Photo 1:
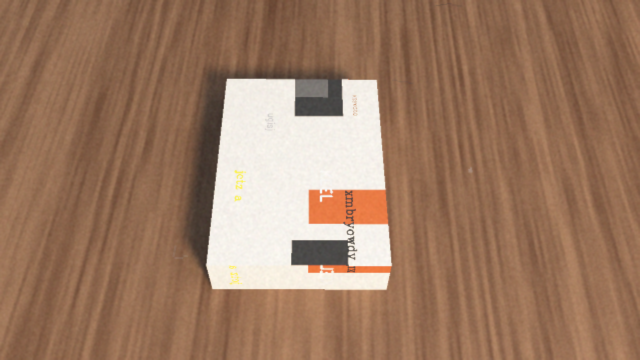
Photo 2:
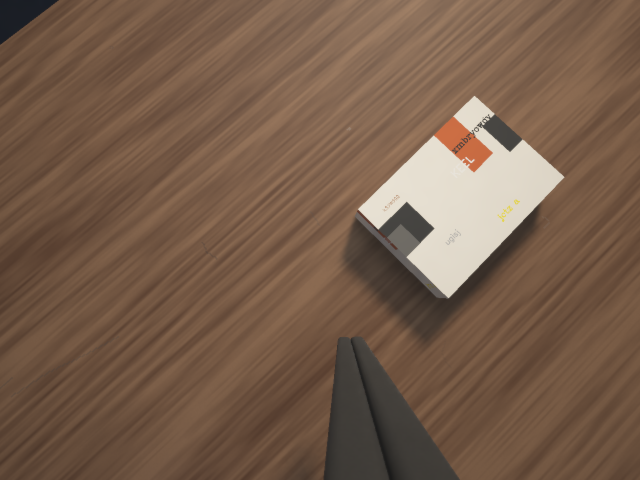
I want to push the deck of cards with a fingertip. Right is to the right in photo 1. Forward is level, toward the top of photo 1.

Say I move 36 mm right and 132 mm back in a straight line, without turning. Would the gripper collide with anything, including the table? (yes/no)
no
